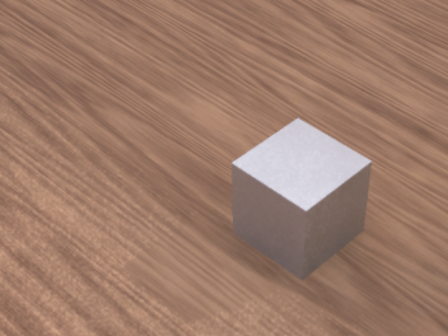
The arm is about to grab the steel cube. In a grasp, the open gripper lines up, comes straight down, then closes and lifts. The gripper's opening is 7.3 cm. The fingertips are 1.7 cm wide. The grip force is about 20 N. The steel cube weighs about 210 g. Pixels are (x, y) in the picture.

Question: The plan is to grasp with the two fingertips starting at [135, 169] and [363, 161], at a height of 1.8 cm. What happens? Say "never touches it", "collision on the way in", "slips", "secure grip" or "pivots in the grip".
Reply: slips
